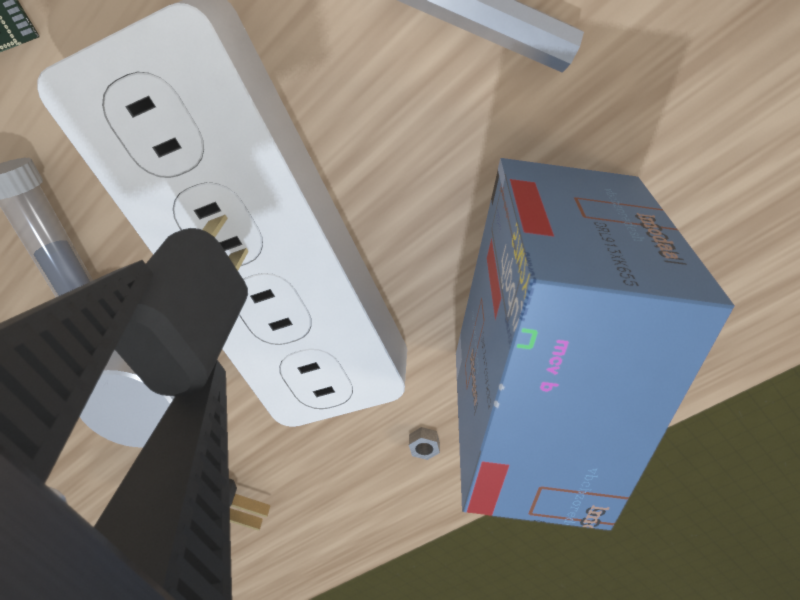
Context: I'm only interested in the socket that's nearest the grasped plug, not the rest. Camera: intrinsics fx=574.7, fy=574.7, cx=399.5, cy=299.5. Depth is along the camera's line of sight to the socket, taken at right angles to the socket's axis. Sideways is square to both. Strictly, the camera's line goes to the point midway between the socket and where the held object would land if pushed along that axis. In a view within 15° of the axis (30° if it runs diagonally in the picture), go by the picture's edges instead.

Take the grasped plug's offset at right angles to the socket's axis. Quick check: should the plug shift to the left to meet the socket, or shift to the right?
It should shift to the left.

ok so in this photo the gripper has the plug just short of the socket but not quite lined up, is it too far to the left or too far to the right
too far to the right

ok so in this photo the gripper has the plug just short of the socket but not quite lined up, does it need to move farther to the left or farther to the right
farther to the left
